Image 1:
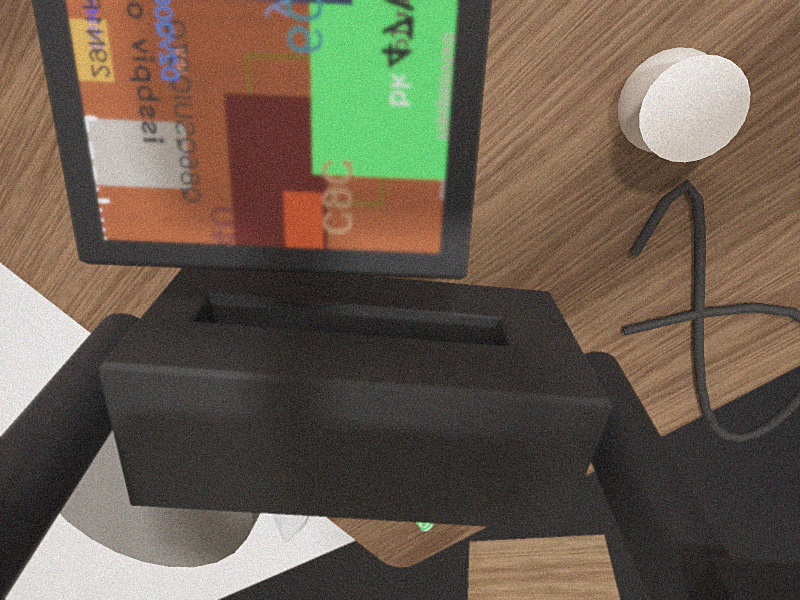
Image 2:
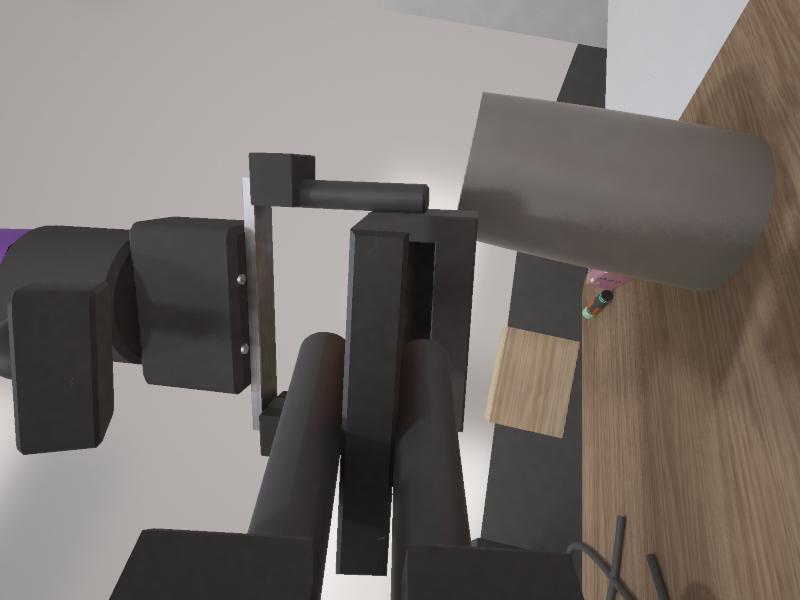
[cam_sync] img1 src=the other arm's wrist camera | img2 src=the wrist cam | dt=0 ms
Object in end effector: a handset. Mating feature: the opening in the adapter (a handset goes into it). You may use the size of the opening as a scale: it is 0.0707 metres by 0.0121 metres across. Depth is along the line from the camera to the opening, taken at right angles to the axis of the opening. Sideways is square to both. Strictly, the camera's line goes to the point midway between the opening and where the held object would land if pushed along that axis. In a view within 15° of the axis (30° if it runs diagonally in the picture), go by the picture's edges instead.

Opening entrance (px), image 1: [355, 318]
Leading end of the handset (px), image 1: [280, 265]
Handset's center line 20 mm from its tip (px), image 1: [275, 155]
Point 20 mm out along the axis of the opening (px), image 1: [361, 239]
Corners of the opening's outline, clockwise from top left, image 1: [209, 293], [500, 317], [509, 345], [192, 320]
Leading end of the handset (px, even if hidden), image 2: [378, 298]
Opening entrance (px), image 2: [417, 321]
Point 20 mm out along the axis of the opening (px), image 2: [412, 334]
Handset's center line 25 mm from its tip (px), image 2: [377, 311]
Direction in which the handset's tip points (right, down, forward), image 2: [-0.03, -0.20, 0.98]
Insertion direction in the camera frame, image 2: [0.14, -0.24, 0.96]
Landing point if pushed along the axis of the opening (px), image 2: [386, 287]
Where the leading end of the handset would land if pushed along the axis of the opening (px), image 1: [281, 349]
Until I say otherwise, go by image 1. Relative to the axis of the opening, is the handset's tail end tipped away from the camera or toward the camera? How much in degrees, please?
10° away
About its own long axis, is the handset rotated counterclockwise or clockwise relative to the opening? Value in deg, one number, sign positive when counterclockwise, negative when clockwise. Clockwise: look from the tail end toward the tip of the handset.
-2
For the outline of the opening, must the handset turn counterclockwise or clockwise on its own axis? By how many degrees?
2° counterclockwise
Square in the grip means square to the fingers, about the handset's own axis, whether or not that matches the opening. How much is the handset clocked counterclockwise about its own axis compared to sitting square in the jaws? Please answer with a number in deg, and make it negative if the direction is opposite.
1
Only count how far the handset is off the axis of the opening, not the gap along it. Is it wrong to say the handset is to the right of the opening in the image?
Yes
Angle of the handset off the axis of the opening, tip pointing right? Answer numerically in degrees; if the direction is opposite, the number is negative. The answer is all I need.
2
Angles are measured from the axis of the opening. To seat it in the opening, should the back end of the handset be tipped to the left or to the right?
right
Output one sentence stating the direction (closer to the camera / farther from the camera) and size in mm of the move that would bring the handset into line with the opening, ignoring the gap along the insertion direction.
Move it 12.7 mm farther from the camera.
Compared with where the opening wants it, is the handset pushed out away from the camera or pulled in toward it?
Pulled in
